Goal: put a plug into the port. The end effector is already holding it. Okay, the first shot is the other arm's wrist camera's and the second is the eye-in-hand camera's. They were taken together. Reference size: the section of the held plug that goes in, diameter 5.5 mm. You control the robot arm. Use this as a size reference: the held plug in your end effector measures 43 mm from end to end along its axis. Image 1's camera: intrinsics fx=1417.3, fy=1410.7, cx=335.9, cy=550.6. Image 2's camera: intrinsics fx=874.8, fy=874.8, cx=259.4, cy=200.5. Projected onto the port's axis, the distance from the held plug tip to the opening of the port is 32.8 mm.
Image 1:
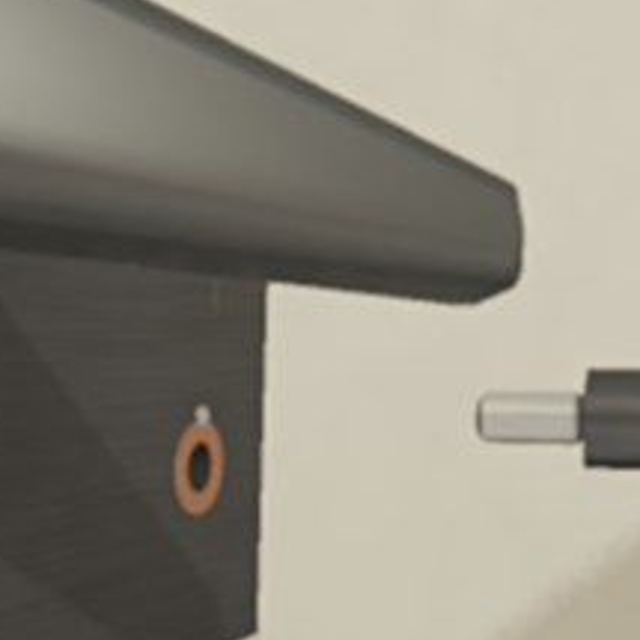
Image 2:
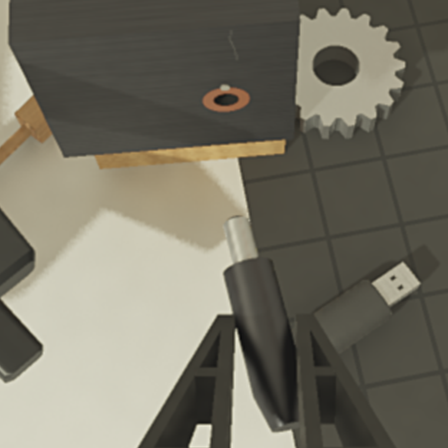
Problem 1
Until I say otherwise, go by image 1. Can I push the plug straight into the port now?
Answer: No. Tilt the plug's back end 3° toward the bottom of the picture and 9° nearer to the camera, pivoting on its leading end. Shift the plug 7.9 mm toward the bottom of the picture and 1.0 mm further from the camera. Then push it straight in.
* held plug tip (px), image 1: (478,416)
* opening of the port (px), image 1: (199,467)
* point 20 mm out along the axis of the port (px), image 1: (361,482)
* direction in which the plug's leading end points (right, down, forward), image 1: [-0.97, -0.04, 0.26]
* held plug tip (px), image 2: (235,219)
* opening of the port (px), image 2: (226,99)
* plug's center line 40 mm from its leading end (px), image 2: (284,410)
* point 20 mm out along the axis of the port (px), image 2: (232,179)
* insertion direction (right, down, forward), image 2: [-0.09, -0.92, 0.39]
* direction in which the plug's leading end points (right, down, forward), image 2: [-0.24, -0.88, 0.42]
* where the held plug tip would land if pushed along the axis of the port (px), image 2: (224,81)
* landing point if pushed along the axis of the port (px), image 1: (200,397)

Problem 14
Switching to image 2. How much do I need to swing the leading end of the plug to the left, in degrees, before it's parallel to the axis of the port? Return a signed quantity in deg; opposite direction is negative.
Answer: -9
